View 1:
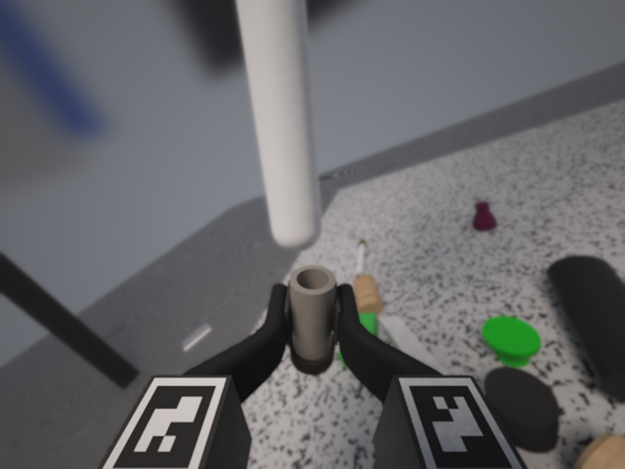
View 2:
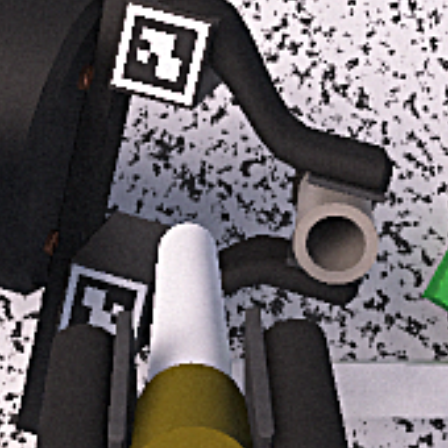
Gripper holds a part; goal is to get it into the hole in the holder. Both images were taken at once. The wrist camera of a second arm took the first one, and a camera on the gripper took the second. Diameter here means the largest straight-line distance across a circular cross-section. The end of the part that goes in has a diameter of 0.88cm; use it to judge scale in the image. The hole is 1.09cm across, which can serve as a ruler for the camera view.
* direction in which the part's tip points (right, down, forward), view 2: [-0.03, -0.16, 0.99]
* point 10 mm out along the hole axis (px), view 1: (312, 253)
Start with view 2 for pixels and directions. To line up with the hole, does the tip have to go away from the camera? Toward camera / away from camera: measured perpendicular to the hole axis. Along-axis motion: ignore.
yes
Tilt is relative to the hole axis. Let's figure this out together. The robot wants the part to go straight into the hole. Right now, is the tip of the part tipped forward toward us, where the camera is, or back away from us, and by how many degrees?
Back away from us, 5 degrees.
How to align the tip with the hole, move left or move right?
right
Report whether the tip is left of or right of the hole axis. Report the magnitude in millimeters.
left, 24.5 mm
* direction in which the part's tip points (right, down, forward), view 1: [0.09, 0.94, 0.34]
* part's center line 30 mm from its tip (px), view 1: (276, 50)
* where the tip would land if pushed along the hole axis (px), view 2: (208, 196)
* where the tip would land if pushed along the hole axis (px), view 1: (302, 344)
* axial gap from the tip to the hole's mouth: 26.5 mm
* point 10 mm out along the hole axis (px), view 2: (336, 263)
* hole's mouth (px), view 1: (312, 278)
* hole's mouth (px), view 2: (335, 243)
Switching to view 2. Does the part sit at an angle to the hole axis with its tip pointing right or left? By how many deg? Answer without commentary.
left, 8 deg
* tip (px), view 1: (299, 249)
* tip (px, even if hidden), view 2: (187, 244)
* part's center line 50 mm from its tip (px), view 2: (190, 382)
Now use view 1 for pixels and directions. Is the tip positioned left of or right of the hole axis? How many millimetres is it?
left, 3.0 mm
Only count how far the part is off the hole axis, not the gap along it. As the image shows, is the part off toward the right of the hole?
No
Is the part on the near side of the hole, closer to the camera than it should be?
Yes
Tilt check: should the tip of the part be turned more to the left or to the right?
left
